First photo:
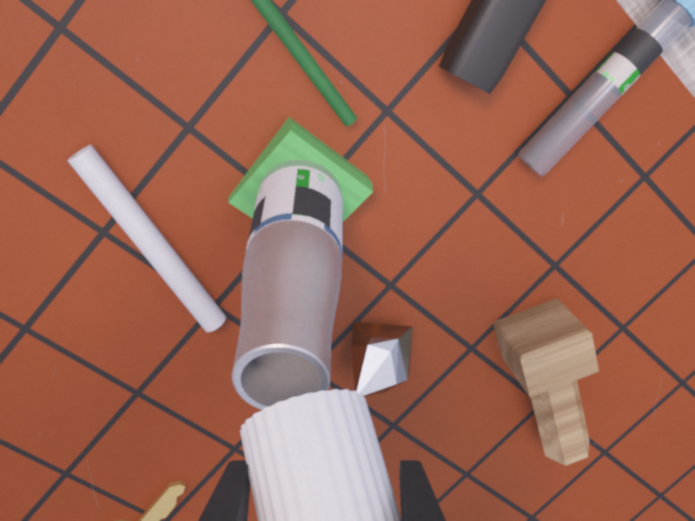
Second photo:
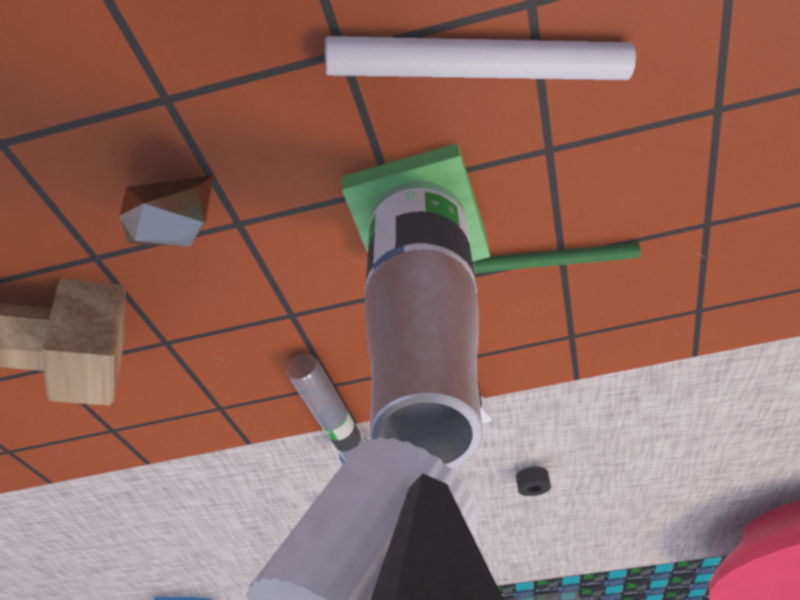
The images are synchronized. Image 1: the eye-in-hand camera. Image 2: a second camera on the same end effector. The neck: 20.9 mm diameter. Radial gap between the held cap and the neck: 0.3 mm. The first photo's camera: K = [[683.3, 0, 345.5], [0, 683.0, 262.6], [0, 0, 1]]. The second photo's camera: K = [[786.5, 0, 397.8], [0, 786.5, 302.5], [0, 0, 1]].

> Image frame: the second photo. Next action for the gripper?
Tilt the held cap's rear end 28° right, pivoting on its leading end. Move the held cap 3.0 mm right and 4.4 mm towards the camera. Then slide it straight on.
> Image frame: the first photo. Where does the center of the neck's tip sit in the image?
(281, 381)
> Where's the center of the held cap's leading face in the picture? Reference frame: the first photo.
(303, 416)
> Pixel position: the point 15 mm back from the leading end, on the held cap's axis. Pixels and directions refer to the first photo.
(322, 490)
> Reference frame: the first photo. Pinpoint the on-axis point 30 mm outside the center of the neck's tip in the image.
(268, 505)
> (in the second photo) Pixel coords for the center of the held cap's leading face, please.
(411, 493)
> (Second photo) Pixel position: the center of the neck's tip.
(426, 436)
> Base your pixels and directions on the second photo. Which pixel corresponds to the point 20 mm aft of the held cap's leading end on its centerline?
(354, 581)
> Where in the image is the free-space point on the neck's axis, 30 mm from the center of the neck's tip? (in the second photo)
(432, 578)
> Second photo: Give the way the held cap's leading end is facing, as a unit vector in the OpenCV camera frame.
[0.47, -0.53, 0.70]
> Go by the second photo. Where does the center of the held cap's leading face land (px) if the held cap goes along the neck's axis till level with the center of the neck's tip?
(411, 453)
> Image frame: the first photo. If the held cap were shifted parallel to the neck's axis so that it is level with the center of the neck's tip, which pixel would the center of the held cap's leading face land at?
(305, 381)
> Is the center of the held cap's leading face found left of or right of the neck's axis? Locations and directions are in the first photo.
right
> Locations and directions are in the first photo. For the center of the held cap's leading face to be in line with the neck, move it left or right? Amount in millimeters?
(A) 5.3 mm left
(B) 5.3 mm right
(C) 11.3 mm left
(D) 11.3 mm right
A
